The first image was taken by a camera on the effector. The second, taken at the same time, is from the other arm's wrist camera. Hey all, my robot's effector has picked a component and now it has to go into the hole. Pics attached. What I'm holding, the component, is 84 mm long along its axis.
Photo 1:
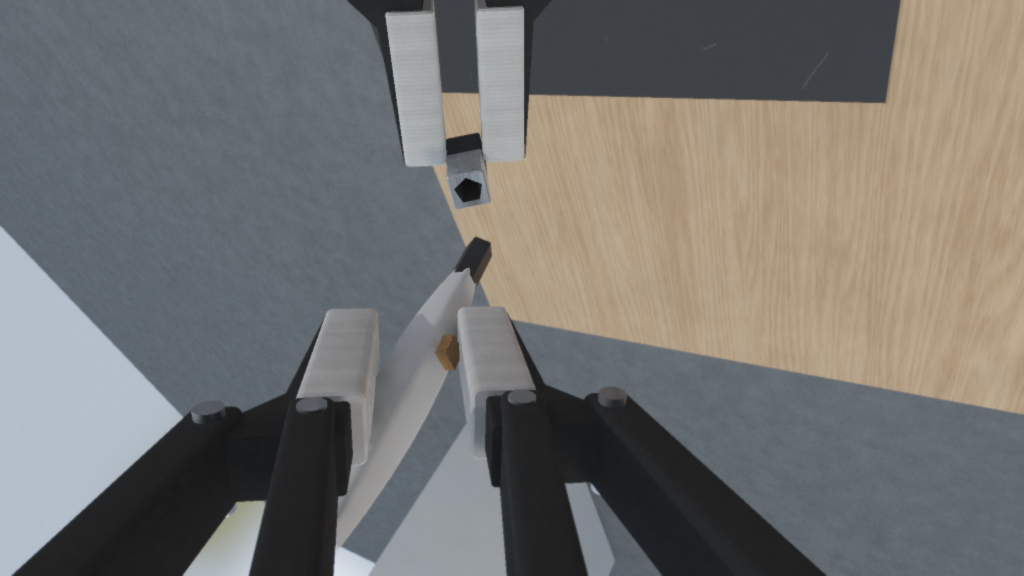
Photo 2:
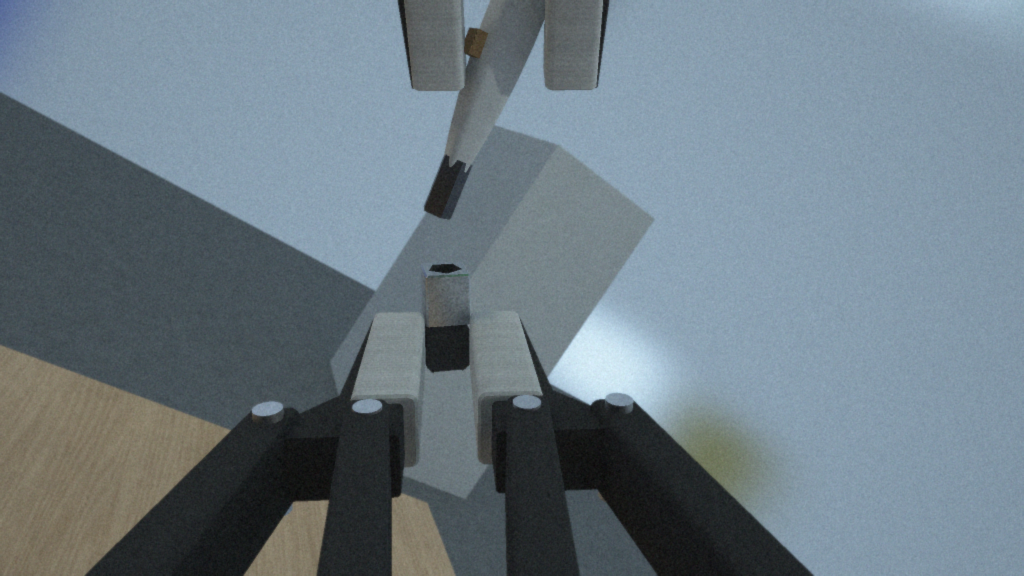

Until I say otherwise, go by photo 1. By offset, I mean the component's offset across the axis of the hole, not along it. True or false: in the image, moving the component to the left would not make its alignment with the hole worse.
True
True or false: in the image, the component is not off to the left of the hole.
True
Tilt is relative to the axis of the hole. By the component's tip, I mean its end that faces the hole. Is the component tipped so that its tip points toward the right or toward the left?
Its tip points toward the right.
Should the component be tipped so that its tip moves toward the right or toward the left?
Its tip should move toward the left.
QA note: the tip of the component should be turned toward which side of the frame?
Left
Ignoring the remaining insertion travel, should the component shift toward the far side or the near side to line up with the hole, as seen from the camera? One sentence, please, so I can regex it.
It should shift toward the near side.
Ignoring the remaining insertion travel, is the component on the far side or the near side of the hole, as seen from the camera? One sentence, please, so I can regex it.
It is on the far side.
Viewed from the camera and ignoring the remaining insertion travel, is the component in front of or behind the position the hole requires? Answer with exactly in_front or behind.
behind
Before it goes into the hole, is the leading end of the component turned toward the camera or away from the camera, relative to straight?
toward
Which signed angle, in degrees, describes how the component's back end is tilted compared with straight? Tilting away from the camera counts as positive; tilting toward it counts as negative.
+4°
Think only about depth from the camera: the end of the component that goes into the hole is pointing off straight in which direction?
Toward the camera
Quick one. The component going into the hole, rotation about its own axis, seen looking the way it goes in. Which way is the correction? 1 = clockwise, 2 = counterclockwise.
1
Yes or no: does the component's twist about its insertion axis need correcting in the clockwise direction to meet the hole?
Yes
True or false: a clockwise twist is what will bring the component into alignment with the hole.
True
